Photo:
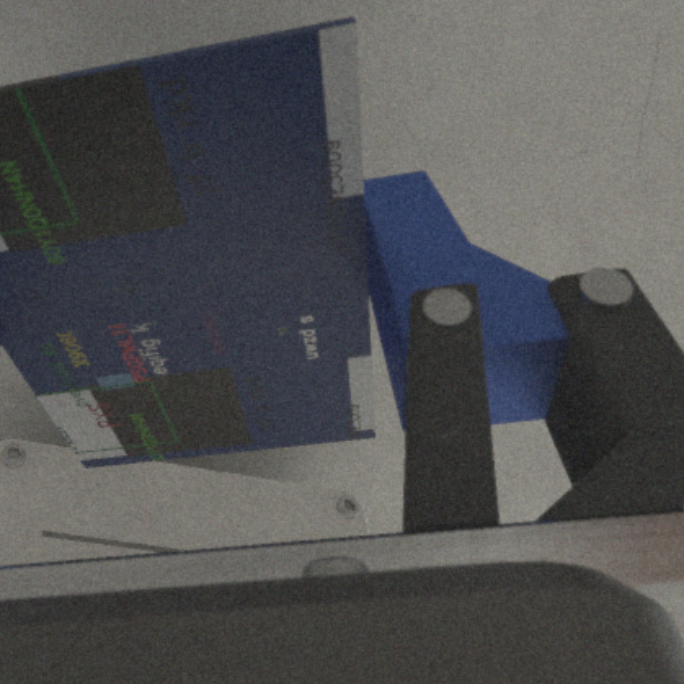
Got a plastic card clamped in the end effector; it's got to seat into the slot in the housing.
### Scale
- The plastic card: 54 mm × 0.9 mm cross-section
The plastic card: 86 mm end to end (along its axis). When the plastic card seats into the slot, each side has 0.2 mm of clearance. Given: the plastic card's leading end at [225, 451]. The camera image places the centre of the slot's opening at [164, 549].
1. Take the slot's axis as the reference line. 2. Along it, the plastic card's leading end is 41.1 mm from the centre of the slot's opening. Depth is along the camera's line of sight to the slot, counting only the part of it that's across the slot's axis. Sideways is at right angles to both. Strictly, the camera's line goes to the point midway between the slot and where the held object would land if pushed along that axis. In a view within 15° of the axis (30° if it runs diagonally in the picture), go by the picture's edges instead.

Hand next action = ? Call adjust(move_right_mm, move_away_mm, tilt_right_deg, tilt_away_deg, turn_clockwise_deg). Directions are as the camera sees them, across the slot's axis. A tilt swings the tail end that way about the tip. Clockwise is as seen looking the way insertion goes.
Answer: adjust(-0.7, 1.1, 21, 21, 0)

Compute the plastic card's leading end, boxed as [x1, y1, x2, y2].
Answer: [92, 434, 367, 468]

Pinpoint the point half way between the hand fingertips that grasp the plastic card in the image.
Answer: [164, 254]

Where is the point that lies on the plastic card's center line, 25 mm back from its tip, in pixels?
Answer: [200, 381]

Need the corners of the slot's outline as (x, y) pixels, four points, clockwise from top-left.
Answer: [47, 531], [275, 562], [275, 567], [46, 537]

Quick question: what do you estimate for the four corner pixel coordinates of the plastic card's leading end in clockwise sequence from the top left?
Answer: [93, 463], [366, 434], [367, 439], [92, 468]

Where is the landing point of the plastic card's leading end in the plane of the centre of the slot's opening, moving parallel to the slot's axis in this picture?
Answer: [164, 555]

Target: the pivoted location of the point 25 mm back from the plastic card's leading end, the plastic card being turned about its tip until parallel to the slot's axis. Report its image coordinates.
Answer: [275, 367]

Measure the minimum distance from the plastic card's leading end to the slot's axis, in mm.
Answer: 1.3
